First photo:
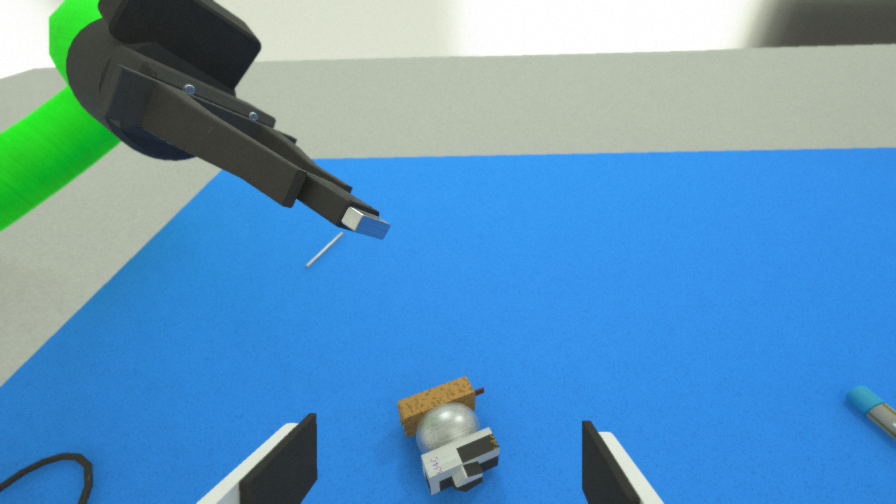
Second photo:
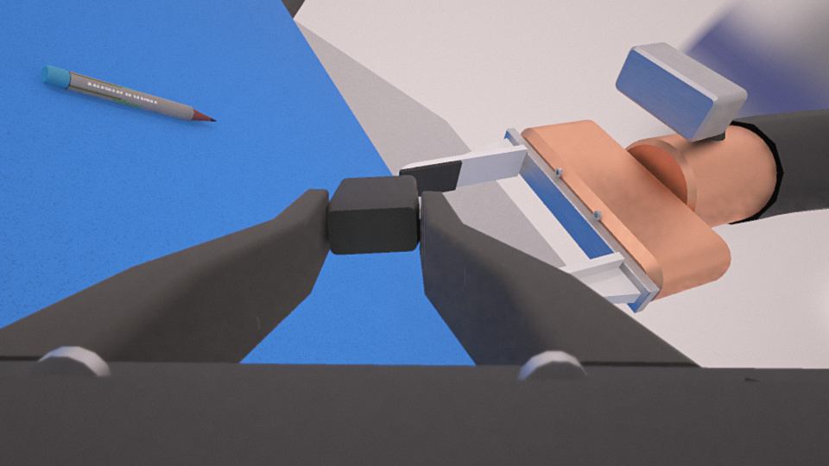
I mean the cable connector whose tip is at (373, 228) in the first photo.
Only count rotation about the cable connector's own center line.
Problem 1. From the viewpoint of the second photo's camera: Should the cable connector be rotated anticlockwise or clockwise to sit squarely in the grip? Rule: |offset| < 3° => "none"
clockwise

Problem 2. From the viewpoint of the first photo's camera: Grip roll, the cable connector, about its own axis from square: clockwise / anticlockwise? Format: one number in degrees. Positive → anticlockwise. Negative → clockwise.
-4.1

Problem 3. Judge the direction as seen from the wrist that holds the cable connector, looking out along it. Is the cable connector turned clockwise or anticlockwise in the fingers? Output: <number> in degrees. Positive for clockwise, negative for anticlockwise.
-4.1

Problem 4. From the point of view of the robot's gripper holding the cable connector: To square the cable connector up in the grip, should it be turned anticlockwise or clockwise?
clockwise
